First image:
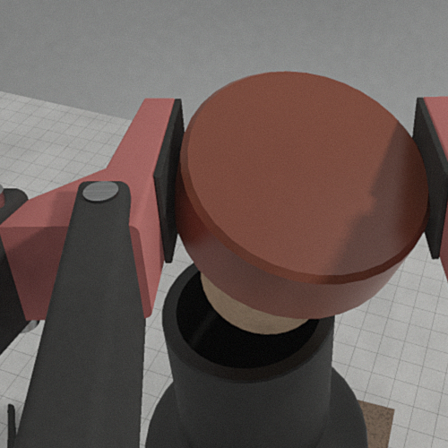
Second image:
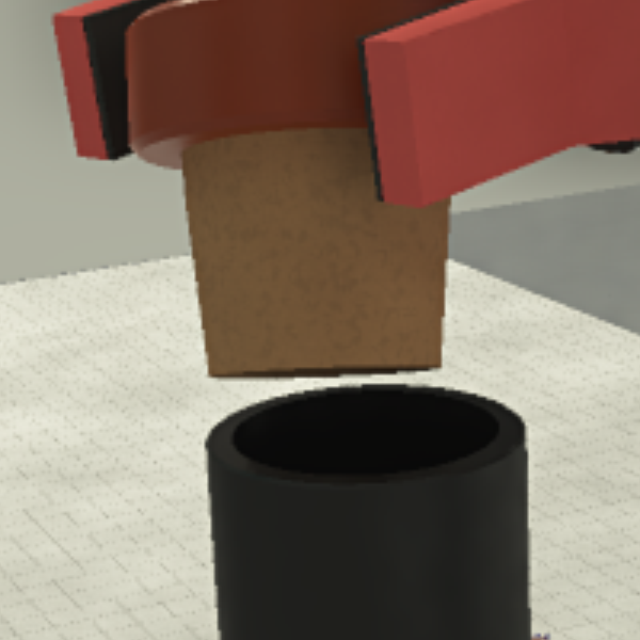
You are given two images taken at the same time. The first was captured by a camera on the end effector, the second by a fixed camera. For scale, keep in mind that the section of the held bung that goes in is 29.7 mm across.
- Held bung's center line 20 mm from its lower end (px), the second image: [317, 193]
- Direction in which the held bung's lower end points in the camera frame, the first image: [-0.24, 0.58, 0.78]
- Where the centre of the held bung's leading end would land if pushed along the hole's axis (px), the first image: [265, 295]
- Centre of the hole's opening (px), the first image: [249, 305]

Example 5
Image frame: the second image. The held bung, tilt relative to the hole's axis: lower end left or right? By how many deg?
1° left
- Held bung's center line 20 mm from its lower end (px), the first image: [285, 224]
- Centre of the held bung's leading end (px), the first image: [264, 273]

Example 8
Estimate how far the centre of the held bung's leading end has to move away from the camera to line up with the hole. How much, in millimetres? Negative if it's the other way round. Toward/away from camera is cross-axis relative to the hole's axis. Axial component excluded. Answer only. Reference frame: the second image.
-0.4
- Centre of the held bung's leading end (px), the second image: [324, 372]
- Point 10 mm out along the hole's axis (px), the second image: [361, 345]
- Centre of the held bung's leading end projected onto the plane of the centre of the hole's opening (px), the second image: [327, 431]
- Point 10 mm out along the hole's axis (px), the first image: [247, 273]
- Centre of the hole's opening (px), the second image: [365, 430]

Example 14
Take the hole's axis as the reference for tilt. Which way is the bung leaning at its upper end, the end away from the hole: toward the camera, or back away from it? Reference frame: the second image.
Back away from it

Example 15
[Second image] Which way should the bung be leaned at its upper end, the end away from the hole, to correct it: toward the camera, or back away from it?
Toward the camera
